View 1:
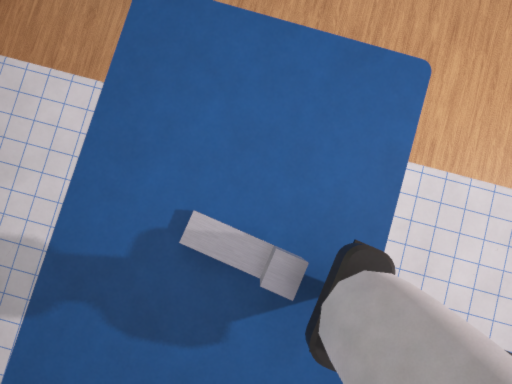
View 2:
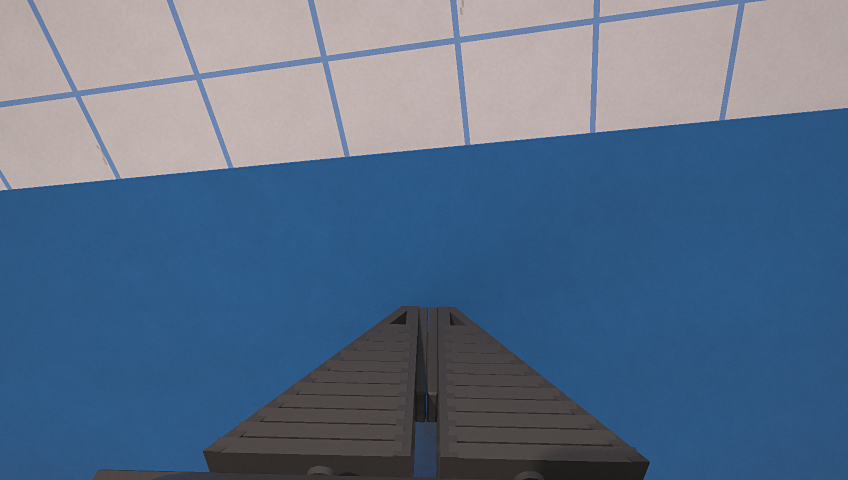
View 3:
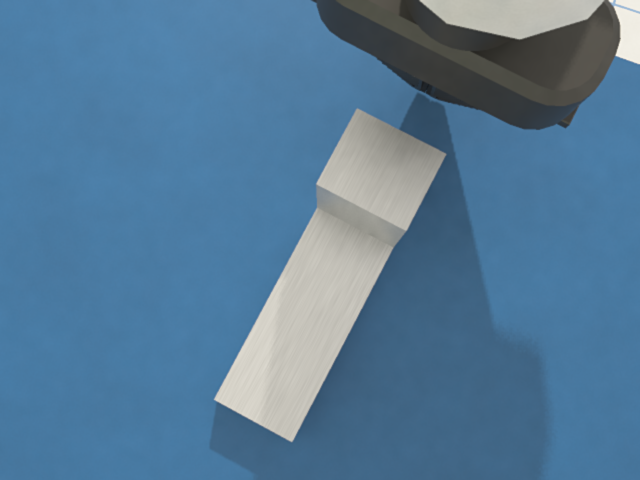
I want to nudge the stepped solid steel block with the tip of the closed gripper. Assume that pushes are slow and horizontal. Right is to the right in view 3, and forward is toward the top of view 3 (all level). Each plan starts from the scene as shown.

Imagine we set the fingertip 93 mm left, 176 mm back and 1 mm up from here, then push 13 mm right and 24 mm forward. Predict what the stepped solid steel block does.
It slides along with almost no turn.

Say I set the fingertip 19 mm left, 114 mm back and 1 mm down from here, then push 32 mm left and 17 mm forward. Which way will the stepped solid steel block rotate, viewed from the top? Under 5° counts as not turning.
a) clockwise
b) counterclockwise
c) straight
a

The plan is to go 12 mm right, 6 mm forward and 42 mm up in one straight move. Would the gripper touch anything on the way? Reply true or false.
false

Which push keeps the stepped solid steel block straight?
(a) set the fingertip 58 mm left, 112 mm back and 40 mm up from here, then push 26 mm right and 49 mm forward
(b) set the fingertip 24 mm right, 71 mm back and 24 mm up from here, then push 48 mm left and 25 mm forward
(a)

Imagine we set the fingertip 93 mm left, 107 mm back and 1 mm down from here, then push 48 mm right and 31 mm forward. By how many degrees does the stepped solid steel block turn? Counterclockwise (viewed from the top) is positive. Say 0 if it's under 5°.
21

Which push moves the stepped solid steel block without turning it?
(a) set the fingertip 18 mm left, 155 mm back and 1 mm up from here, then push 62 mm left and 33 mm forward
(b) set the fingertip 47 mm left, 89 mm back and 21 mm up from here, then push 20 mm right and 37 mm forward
(b)

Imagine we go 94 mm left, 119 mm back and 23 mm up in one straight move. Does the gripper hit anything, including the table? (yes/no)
yes

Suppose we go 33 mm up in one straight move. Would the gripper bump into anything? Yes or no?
No

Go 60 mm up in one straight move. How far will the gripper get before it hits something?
All the way
